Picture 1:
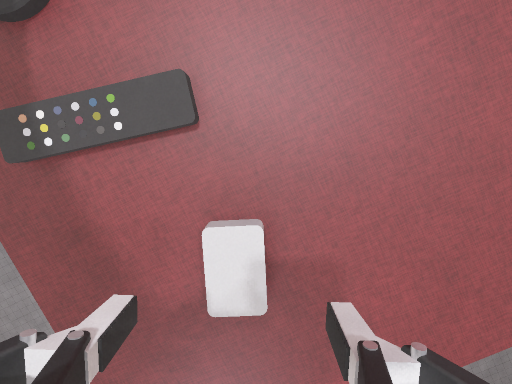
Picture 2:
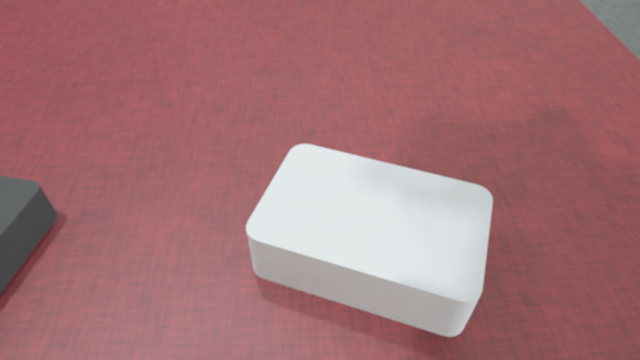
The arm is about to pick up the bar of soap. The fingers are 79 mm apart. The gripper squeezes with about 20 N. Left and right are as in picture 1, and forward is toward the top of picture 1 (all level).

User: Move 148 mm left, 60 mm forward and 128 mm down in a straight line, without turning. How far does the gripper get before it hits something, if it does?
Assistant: All the way
